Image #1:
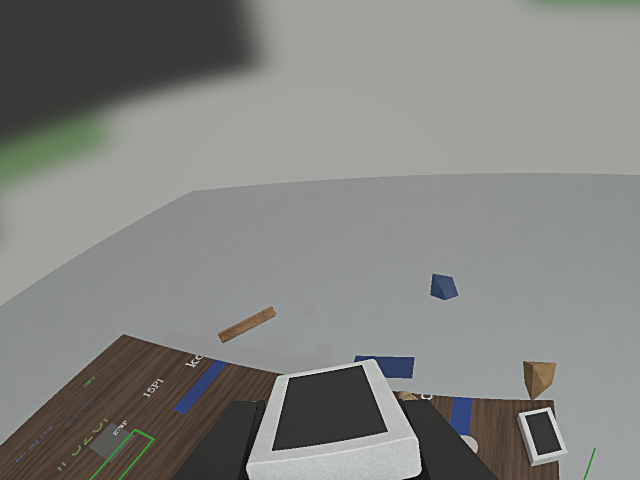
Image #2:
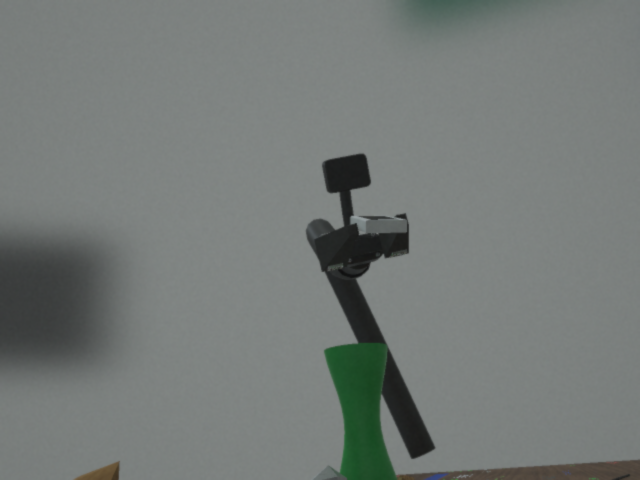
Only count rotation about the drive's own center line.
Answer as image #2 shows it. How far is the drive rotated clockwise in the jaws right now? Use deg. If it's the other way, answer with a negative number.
11
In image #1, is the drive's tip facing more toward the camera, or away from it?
away
